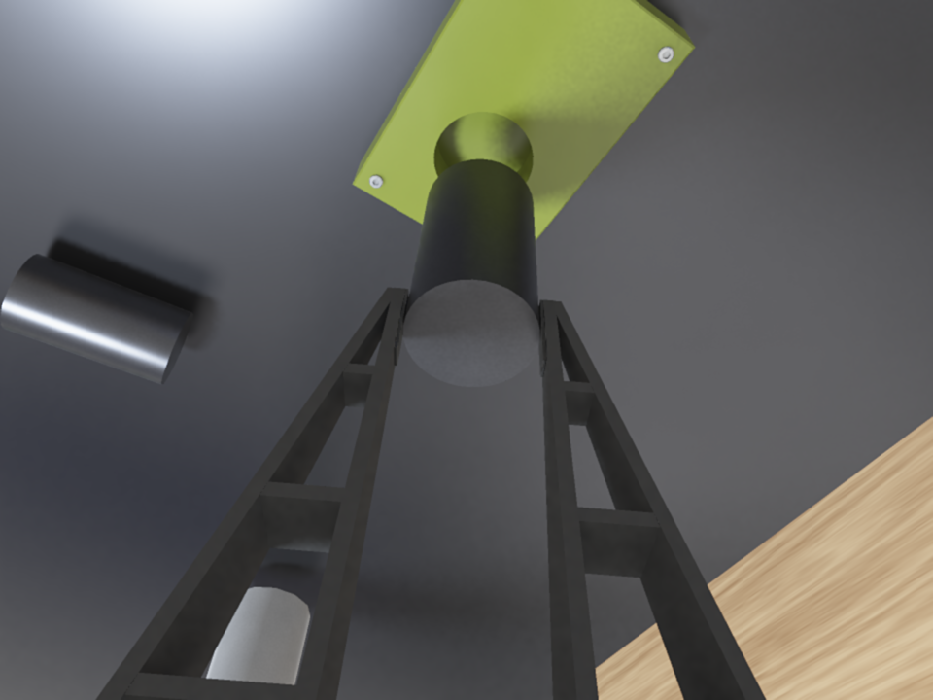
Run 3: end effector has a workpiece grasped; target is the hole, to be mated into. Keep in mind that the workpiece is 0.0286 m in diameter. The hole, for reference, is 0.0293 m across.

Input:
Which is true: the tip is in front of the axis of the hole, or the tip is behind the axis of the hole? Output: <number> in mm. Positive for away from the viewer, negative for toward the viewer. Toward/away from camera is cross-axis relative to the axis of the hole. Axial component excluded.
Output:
+2
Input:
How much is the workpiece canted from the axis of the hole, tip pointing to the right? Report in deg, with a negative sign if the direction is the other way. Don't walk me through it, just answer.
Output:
0
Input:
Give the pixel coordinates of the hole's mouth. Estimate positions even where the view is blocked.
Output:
(483, 160)
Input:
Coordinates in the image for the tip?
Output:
(480, 209)
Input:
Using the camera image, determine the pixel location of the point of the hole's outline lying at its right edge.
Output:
(533, 164)
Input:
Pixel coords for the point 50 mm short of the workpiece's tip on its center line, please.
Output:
(472, 323)
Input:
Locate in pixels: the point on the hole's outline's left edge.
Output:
(433, 157)
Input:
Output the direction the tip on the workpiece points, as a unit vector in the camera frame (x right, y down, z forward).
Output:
[0.05, -0.64, 0.77]
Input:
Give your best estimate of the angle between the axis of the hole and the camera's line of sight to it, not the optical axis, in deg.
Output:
25 deg
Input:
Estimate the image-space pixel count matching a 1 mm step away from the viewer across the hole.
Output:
3.2
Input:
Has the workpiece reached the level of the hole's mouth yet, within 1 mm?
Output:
No
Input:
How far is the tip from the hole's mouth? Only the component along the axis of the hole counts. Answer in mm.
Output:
26 mm
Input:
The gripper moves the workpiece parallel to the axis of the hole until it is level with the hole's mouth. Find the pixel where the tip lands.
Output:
(483, 165)
